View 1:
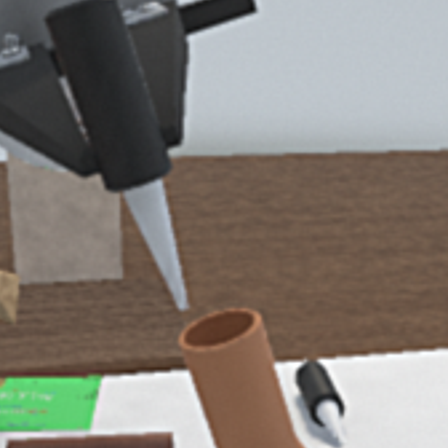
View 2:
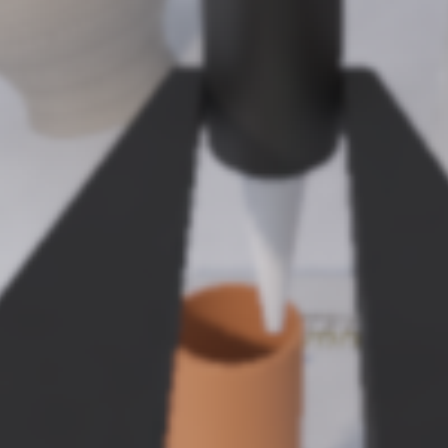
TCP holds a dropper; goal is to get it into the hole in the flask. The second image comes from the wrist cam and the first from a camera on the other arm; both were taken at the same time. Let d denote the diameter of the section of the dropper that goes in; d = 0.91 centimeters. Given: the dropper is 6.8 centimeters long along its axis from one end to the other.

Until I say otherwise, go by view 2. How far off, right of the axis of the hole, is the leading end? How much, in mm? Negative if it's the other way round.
+5.4
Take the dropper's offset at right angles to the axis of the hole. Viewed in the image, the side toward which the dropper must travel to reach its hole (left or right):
Left
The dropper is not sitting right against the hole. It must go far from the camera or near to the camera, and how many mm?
Far from the camera, by 6.6 mm.
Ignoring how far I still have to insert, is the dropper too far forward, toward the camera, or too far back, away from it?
It's too far forward.
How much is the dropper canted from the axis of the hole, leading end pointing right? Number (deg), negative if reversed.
0
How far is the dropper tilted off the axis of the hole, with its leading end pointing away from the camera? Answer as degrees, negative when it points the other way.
+6
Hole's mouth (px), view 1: (219, 328)
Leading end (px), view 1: (184, 308)
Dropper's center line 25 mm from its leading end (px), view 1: (148, 204)
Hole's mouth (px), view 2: (232, 324)
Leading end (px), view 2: (274, 327)
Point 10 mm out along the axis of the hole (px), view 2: (231, 264)
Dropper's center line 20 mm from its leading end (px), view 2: (273, 209)
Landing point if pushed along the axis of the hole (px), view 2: (274, 355)
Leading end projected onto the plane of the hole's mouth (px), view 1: (190, 326)
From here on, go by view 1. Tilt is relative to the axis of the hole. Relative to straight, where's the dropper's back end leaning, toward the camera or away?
It's leaning away from the camera.
